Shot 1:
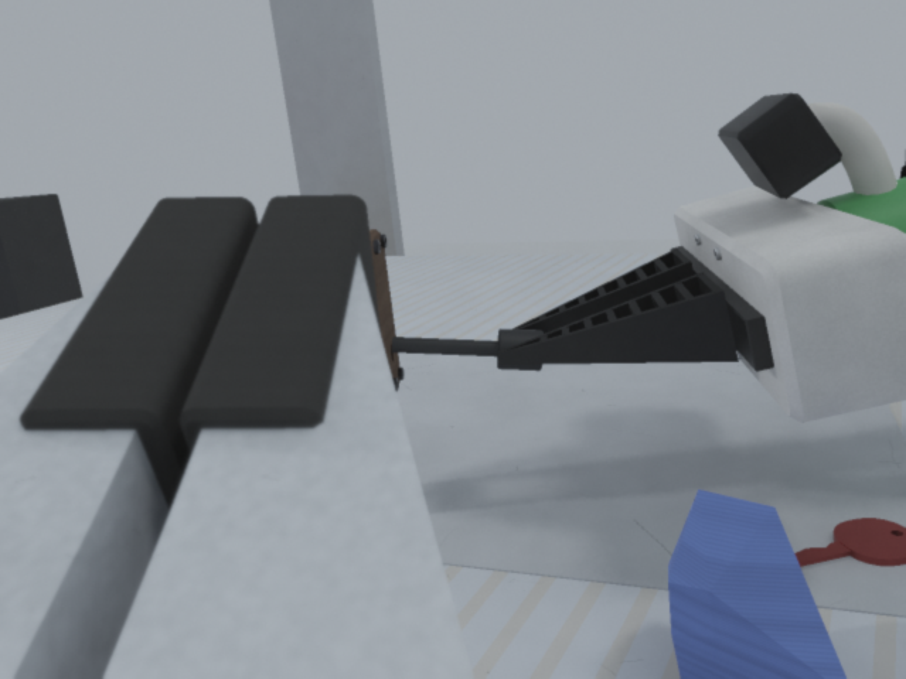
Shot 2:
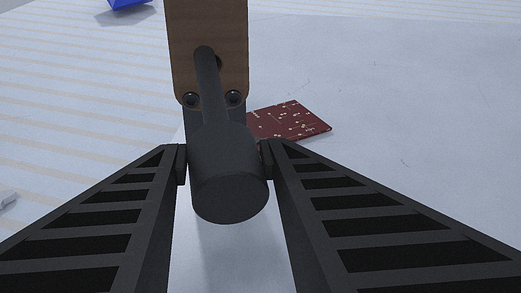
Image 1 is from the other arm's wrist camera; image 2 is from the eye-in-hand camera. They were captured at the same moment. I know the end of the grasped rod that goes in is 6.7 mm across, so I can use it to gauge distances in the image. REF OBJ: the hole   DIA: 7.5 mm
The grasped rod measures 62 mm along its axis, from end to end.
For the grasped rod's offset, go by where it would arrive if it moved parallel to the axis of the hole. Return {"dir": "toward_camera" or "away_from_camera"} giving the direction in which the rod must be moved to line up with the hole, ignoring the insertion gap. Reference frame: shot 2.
{"dir": "away_from_camera"}
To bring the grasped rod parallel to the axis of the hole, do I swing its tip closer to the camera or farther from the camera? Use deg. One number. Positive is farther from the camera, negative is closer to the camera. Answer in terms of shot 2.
8
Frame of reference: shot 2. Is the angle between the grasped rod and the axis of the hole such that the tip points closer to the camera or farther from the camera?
closer
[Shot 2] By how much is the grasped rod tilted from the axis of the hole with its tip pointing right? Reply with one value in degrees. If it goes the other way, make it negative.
-6
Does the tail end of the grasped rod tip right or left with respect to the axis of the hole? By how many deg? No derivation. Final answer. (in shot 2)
right, 6°
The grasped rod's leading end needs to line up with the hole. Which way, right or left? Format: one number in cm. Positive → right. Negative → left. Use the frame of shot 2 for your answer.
0.19
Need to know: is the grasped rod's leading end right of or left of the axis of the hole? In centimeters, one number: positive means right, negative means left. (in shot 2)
-0.19
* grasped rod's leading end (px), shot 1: (392, 344)
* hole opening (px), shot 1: (392, 352)
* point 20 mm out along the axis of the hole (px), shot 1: (440, 349)
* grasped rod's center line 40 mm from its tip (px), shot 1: (489, 348)
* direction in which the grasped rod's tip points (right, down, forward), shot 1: [-1.00, -0.04, 0.00]
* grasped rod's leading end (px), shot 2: (203, 54)
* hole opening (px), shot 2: (210, 65)
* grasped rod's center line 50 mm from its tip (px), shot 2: (224, 164)
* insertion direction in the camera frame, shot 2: [-0.09, -0.55, 0.83]
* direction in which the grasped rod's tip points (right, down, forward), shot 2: [-0.18, -0.65, 0.73]
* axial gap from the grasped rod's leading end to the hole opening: 0.07 cm
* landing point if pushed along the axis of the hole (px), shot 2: (203, 54)
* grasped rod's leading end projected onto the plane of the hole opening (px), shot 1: (390, 344)
